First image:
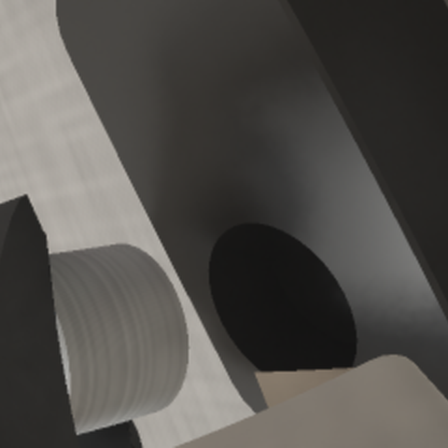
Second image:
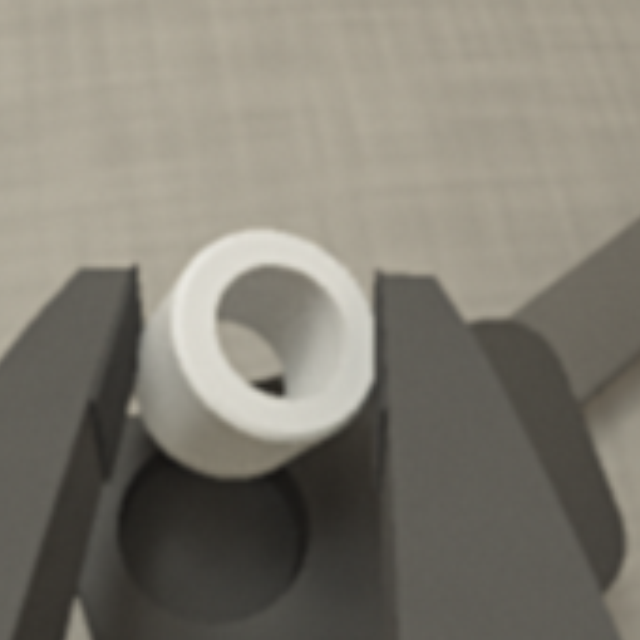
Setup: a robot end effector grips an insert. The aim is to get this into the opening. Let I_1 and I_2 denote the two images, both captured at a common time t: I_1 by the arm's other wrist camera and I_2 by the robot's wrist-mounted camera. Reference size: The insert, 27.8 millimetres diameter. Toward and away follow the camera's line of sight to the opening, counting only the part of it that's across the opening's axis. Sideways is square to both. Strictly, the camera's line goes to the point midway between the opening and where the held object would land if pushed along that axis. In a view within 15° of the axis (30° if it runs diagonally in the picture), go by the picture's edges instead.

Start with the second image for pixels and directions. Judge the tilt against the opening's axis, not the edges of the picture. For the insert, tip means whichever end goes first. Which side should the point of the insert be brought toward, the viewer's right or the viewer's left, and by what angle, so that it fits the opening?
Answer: The viewer's right, 16°

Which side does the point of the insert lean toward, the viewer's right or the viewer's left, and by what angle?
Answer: The viewer's left, 16°

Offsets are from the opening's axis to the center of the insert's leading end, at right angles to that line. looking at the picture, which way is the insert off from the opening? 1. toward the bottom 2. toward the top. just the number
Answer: 2

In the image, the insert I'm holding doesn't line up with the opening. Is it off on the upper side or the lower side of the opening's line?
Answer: upper

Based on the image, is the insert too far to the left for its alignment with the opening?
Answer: No
